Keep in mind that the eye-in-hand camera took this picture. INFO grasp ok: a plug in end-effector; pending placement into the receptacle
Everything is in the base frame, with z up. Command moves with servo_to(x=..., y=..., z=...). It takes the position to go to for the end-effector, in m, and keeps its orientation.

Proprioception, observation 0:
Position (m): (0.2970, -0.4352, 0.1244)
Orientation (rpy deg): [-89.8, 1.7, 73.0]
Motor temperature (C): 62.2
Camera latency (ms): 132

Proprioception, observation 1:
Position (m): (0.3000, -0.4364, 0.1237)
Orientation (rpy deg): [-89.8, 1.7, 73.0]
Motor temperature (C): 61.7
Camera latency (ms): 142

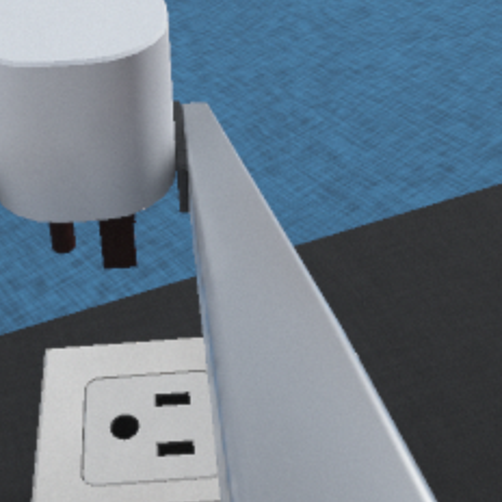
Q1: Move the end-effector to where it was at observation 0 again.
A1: servo_to(x=0.2970, y=-0.4352, z=0.1244)
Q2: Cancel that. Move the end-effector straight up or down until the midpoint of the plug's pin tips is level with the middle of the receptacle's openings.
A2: servo_to(x=0.3000, y=-0.4364, z=0.0704)
